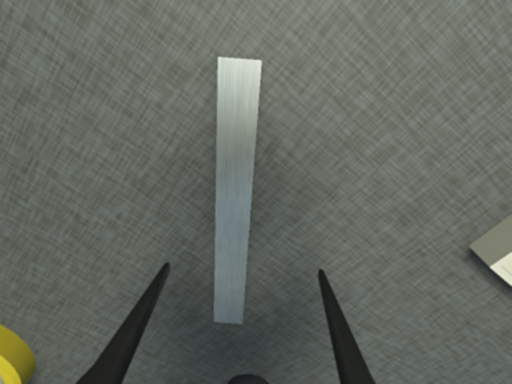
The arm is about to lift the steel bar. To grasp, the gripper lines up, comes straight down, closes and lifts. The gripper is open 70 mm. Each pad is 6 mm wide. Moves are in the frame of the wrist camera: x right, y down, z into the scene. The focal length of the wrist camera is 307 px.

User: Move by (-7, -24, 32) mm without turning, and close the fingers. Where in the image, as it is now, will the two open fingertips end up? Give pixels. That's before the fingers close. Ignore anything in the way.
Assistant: (173, 211) and (294, 216)

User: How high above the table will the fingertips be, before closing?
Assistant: 7 mm

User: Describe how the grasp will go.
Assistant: It's held firmly, and lifts cleanly.
